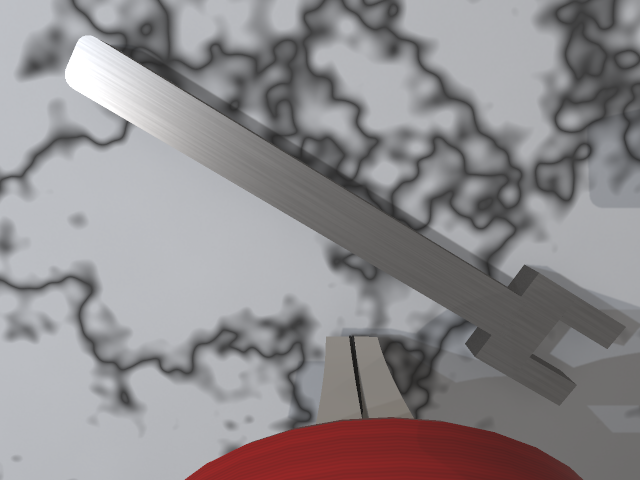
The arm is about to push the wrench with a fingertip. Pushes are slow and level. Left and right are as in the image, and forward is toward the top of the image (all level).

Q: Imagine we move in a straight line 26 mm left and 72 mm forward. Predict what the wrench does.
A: It slides, and turns clockwise by about 15° (seen from above).

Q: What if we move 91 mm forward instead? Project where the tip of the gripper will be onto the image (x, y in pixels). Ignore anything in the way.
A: (356, 24)

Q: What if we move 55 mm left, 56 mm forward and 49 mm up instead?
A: (12, 182)
